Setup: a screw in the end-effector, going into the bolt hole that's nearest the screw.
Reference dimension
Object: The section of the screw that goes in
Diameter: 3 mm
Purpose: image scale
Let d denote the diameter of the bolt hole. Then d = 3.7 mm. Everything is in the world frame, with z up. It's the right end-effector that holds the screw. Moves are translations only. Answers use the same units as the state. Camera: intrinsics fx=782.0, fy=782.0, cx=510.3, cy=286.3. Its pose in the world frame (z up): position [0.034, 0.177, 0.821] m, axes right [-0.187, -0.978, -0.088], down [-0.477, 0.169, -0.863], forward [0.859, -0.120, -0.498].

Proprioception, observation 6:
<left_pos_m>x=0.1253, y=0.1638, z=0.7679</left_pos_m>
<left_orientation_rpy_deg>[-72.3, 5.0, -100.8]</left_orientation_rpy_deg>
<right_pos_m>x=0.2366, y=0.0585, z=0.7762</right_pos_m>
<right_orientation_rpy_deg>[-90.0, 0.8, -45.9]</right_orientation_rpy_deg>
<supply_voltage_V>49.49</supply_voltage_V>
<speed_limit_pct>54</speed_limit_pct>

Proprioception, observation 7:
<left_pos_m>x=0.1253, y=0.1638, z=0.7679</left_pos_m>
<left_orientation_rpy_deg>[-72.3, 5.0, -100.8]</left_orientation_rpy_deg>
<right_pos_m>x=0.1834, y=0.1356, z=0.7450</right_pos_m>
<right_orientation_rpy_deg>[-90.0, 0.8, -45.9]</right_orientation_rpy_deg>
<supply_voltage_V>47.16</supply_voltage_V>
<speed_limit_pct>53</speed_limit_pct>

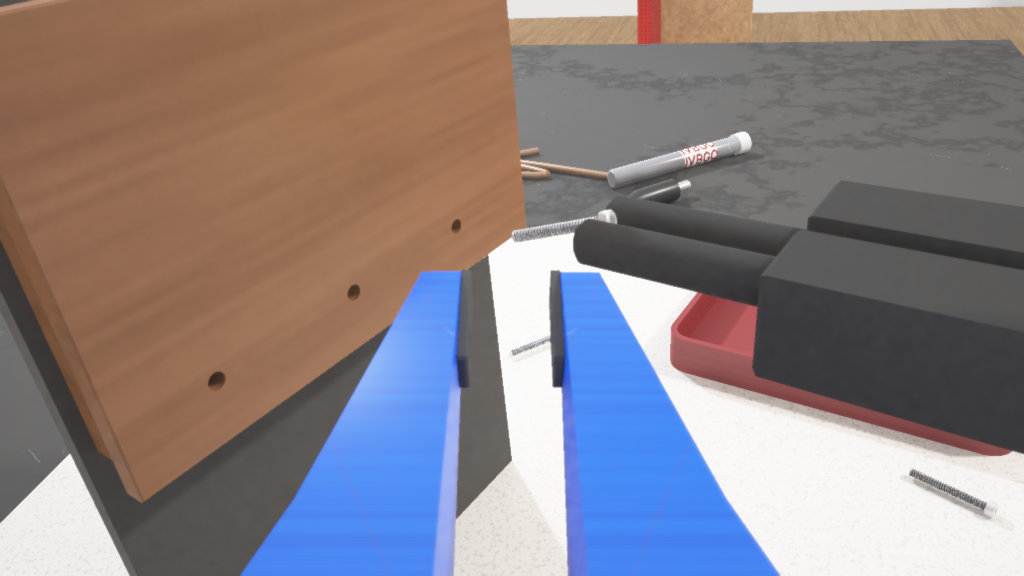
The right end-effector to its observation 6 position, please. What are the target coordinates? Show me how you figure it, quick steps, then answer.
Now at x=0.1834, y=0.1356, z=0.7450
Move by x=0.0532, y=-0.0771, z=0.0312
x: 0.1834 + 0.0532 = 0.2366
y: 0.1356 - 0.0771 = 0.0585
z: 0.7450 + 0.0312 = 0.7762
=> x=0.2366, y=0.0585, z=0.7762

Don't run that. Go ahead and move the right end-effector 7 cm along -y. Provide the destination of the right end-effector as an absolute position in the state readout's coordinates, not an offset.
x=0.1834, y=0.0656, z=0.7450
